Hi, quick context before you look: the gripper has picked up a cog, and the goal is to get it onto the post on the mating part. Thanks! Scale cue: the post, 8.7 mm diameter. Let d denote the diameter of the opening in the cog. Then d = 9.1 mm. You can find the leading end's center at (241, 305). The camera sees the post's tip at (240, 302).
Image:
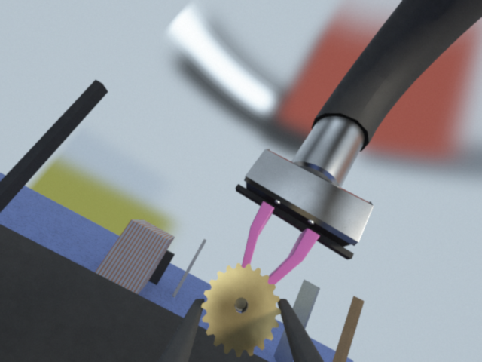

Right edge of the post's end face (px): (246, 302)
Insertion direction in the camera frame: [0.00, 0.51, 0.86]
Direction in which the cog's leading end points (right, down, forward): [-0.03, 0.51, 0.86]
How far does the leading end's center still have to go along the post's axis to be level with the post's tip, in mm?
Can't tell exactly when looking along the axis: roughly 0 to 15 mm. A side view would help.
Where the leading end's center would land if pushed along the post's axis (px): (241, 304)
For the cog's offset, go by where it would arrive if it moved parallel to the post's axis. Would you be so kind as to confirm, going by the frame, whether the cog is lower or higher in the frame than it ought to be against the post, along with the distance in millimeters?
Lower, 1.6 mm
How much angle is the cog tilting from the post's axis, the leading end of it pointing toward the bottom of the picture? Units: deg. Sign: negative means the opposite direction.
-0.1
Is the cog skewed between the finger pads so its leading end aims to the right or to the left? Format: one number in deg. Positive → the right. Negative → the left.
-1.6
